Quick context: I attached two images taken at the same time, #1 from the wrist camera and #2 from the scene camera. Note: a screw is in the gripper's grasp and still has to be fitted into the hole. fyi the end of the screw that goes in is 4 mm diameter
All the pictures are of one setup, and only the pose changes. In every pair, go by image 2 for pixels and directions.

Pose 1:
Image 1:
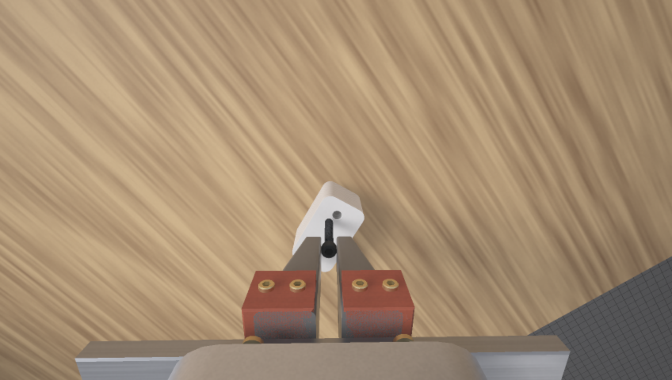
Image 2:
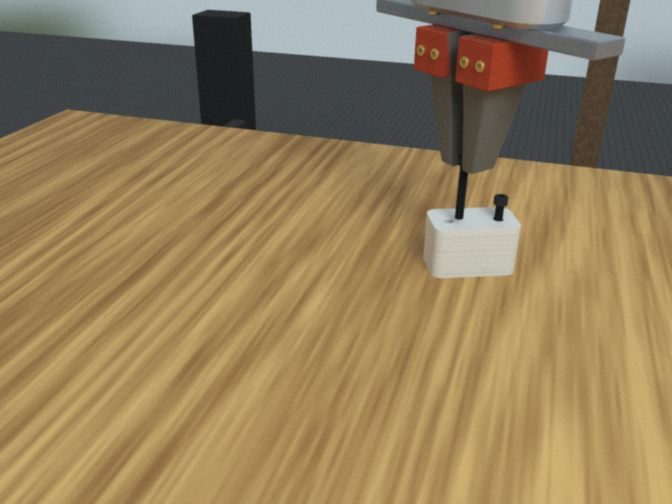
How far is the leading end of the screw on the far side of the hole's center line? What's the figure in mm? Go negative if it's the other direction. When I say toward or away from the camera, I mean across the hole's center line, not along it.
-1
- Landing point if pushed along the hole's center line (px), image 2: (458, 222)
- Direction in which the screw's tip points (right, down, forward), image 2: [-0.01, 0.88, 0.47]

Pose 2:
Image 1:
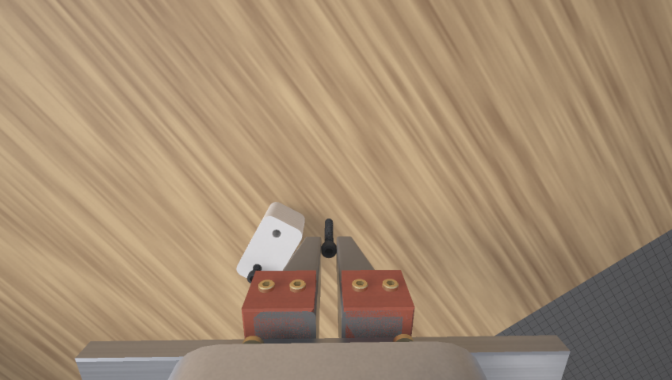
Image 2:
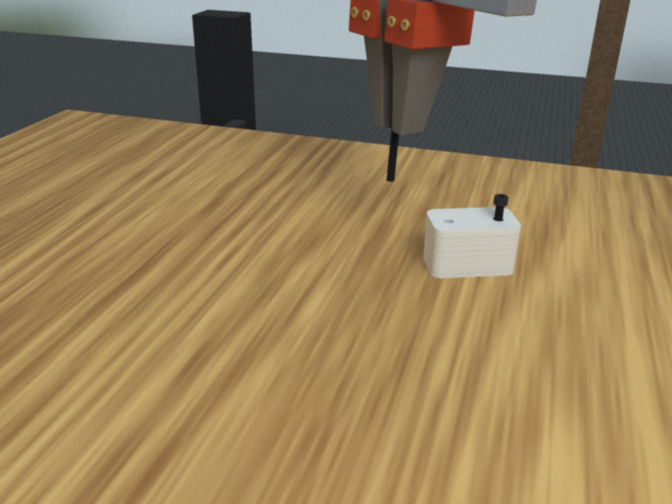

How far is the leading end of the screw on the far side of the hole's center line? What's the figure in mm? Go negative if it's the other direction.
12
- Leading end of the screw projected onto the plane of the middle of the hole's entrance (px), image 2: (389, 205)
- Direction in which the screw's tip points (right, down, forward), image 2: [-0.06, 0.89, 0.45]

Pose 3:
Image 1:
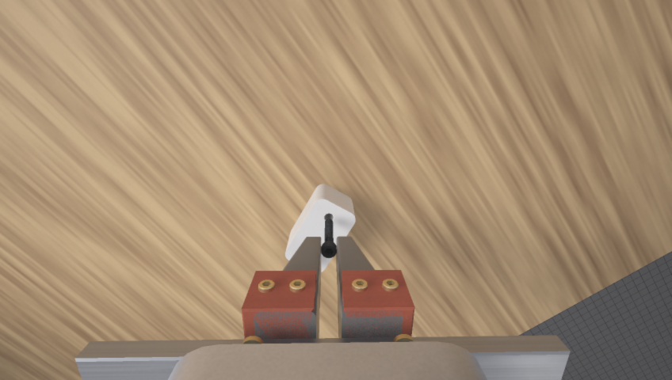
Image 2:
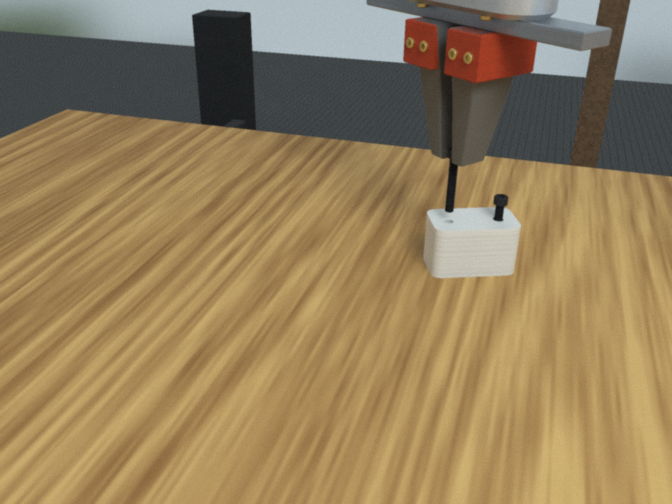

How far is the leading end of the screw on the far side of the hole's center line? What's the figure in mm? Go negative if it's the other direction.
0
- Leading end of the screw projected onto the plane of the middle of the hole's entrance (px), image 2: (448, 220)
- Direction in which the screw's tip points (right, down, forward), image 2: [-0.01, 0.88, 0.47]

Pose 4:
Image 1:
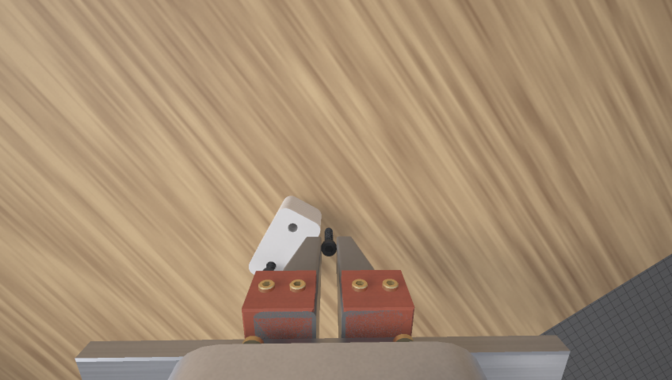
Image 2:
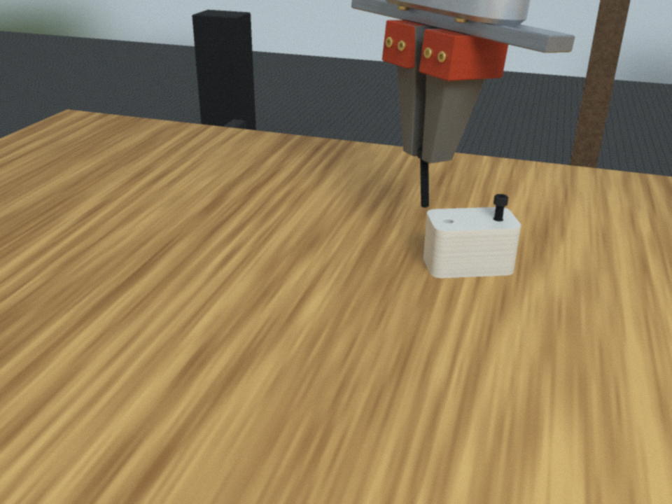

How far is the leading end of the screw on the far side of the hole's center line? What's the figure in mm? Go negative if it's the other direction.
13
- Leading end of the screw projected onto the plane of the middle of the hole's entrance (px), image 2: (424, 206)
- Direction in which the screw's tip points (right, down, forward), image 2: [0.08, 0.85, 0.53]
